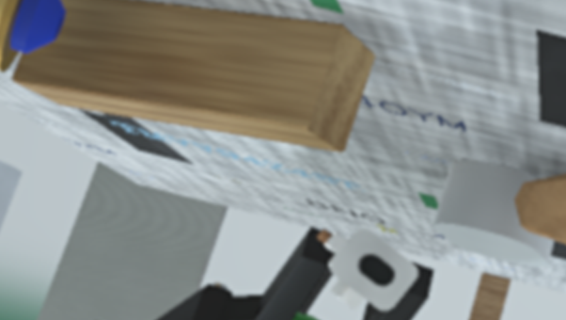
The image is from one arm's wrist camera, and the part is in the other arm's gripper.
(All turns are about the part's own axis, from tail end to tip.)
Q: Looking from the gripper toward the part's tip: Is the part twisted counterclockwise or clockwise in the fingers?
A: Counterclockwise
